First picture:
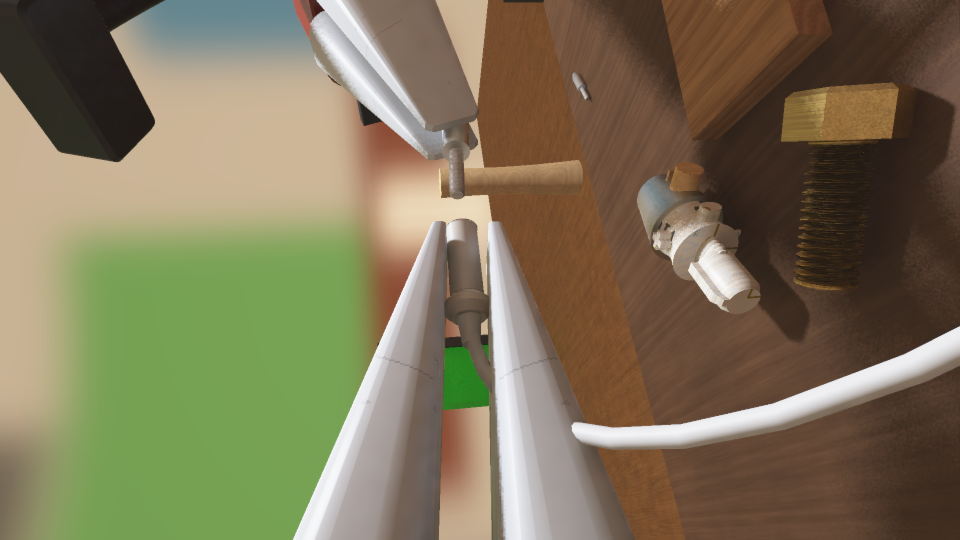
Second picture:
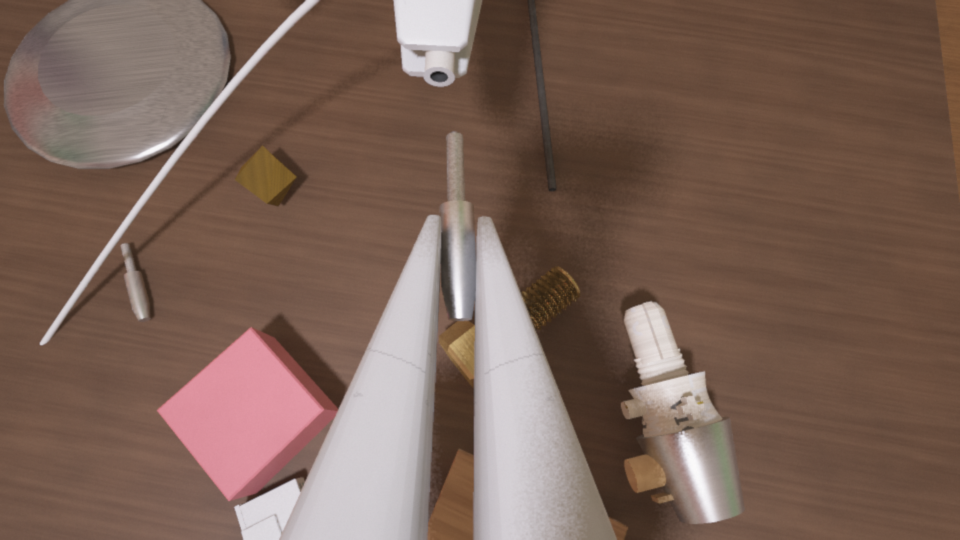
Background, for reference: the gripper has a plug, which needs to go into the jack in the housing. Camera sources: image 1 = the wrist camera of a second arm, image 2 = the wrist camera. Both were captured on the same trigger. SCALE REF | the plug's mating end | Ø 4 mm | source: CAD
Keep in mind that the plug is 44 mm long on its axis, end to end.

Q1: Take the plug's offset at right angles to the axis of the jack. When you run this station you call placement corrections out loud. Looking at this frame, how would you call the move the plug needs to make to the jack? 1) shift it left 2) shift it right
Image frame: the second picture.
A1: 1

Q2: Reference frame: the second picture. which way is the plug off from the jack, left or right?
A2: right

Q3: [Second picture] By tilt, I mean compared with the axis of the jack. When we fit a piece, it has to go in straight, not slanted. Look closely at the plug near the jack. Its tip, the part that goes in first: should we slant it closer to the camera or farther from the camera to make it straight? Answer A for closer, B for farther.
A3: B

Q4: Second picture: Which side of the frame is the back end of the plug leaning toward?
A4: Right
